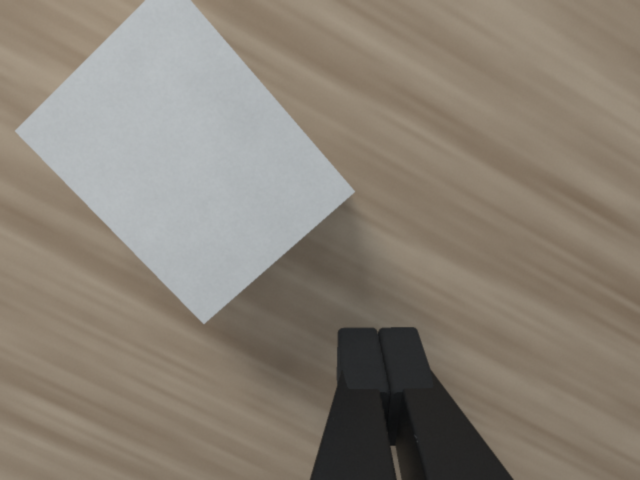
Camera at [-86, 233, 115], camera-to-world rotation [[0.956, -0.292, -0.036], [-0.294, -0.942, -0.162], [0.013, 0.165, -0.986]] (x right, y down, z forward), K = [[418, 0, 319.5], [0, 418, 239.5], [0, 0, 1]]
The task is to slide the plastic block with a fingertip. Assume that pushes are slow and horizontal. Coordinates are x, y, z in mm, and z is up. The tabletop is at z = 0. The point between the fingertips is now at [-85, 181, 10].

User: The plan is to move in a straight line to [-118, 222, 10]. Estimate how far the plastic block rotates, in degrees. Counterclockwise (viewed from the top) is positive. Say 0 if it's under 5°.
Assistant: -30

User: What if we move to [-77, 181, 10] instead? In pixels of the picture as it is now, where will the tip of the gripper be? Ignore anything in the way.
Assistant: [402, 345]

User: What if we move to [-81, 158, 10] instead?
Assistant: [410, 424]
